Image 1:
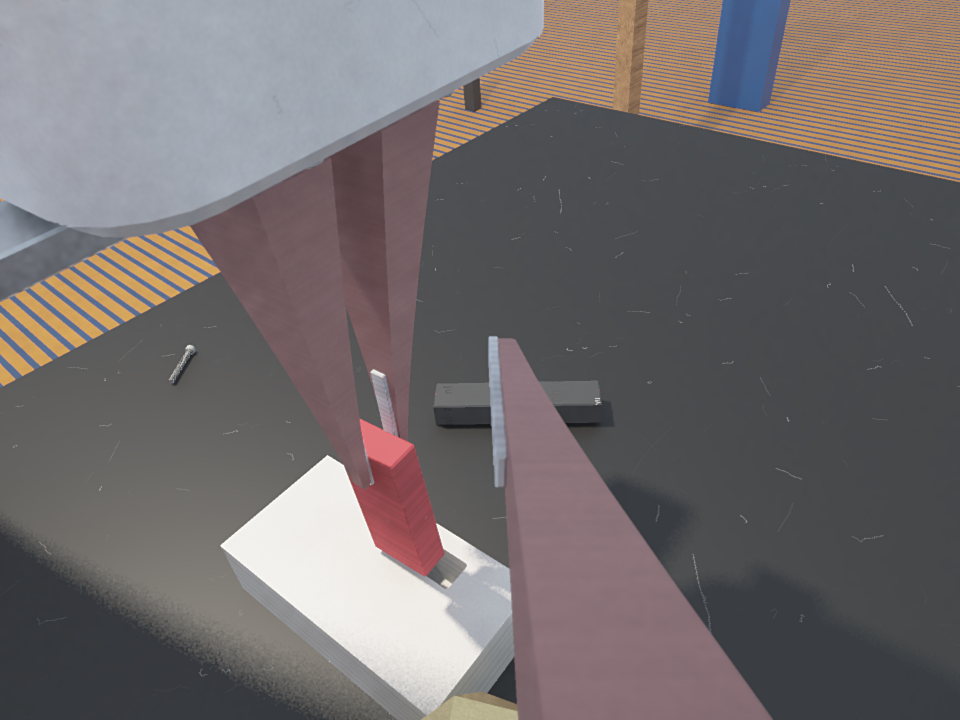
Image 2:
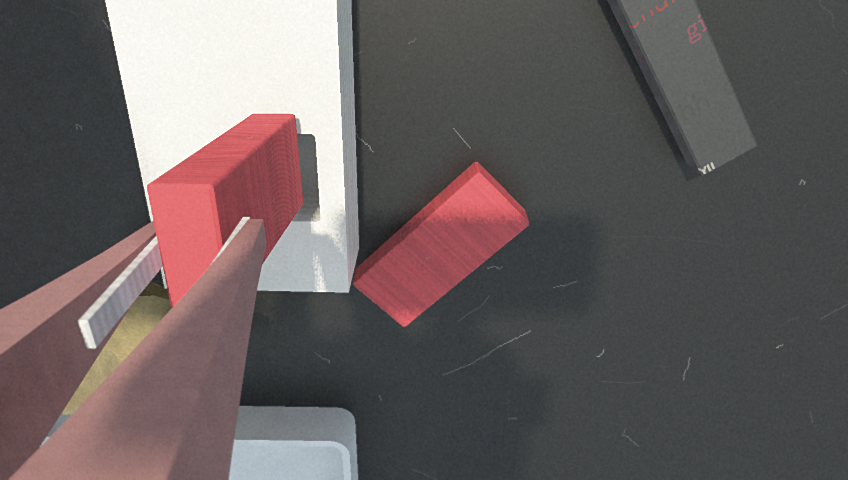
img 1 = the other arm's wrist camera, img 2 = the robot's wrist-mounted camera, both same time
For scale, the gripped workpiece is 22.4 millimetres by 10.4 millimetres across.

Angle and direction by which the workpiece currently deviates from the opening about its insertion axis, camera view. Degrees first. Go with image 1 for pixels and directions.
2° counterclockwise

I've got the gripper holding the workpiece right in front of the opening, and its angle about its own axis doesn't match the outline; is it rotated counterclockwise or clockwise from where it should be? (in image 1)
It's rotated 2° counterclockwise from where it should be.

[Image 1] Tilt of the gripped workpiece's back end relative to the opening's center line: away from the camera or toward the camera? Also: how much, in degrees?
1° away

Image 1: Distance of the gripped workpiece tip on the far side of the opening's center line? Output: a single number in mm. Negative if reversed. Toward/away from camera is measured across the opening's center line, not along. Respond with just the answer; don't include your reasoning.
3

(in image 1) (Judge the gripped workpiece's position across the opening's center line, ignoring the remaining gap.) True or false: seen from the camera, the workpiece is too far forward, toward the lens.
False

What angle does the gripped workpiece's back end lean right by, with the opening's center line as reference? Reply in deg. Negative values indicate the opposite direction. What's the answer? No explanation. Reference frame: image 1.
-4
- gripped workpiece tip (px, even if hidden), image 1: [409, 550]
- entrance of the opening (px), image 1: [430, 559]
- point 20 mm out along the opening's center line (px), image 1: [423, 521]
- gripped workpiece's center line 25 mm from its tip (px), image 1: [393, 502]
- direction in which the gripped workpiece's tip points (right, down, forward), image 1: [0.14, 0.76, 0.64]
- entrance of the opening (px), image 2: [295, 179]
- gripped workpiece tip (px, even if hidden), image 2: [278, 160]
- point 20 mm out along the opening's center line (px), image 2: [277, 211]
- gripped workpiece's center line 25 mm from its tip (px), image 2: [244, 195]
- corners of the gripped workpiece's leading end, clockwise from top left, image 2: [254, 115], [293, 115], [301, 202], [264, 201]
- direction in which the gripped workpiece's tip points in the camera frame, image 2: [0.04, -0.41, 0.91]
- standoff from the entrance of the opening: 3 mm
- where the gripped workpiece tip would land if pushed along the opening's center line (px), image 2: [281, 155]
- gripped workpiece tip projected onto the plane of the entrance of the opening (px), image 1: [411, 556]

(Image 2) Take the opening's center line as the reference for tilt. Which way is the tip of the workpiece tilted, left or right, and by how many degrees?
Right, 2 degrees

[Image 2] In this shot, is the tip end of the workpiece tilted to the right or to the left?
It's tilted to the right.

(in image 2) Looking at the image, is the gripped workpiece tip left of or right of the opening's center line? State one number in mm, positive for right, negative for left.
-3

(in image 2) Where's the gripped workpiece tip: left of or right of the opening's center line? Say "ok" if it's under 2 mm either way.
left
